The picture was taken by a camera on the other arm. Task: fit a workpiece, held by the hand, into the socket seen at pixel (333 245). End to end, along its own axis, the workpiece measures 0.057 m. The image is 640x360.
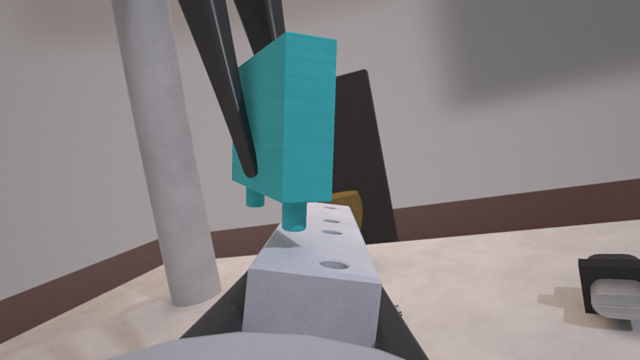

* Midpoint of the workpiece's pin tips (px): [271, 216]
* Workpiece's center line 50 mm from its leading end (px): [274, 76]
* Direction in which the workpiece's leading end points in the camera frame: [-0.03, 1.00, 0.08]
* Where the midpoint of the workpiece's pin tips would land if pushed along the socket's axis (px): [270, 232]
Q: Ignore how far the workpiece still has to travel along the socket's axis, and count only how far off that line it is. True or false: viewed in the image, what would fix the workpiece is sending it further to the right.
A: True
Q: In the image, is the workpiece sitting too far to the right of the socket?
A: No
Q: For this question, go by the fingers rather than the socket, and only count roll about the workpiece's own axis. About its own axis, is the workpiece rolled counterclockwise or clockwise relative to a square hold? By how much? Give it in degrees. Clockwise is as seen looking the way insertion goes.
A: Clockwise, 26.3 degrees
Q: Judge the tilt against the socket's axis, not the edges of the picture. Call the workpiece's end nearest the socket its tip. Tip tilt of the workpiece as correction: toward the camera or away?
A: As correction, the tip should be tilted 1.6° toward the camera.
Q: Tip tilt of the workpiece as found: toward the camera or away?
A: As found, the tip is tilted 1.6° away from the camera.
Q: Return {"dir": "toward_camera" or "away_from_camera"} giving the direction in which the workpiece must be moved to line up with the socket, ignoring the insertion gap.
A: {"dir": "toward_camera"}
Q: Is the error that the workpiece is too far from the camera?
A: Yes
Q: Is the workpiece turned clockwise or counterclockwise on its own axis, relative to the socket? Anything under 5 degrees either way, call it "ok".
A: Counterclockwise
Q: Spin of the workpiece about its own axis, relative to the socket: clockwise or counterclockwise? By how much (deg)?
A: Counterclockwise, 27.3 degrees
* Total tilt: 4.6 degrees
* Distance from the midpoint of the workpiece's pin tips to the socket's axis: 24.5 mm
